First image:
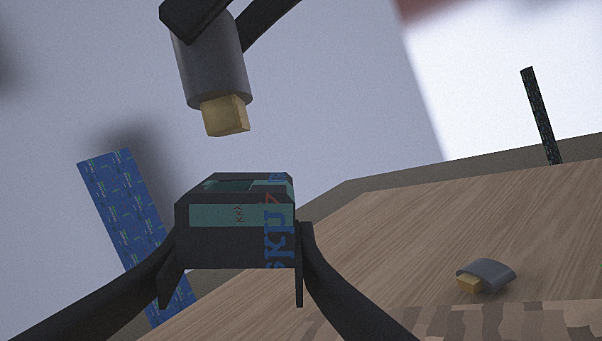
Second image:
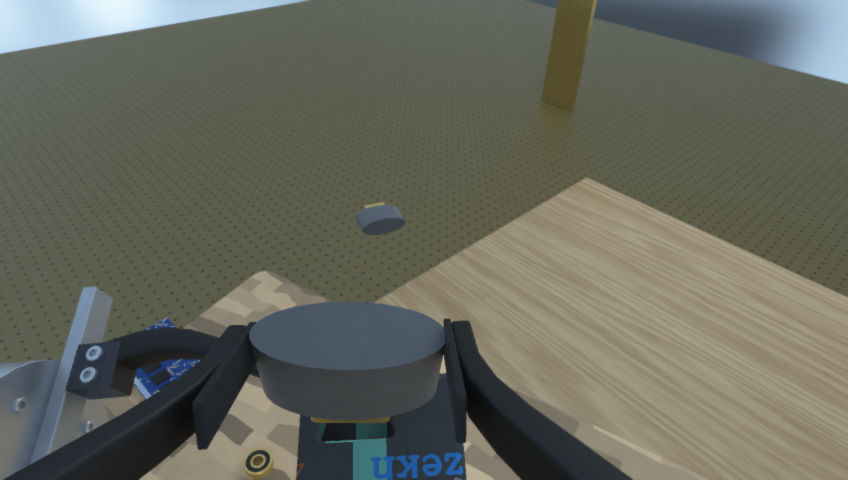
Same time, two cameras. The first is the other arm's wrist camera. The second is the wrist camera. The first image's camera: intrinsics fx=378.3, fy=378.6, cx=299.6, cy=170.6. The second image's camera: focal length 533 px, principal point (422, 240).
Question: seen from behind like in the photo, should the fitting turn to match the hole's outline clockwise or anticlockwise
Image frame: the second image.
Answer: anticlockwise
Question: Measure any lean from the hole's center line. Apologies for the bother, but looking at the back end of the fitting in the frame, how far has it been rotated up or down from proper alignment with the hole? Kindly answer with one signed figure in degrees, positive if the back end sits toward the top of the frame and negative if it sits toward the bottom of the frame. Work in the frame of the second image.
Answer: +13°
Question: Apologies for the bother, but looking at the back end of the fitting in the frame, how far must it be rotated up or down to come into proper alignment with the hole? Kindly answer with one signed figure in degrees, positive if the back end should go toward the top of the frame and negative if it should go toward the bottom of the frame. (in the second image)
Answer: -13°
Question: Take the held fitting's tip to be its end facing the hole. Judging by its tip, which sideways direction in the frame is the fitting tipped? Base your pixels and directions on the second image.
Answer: Left
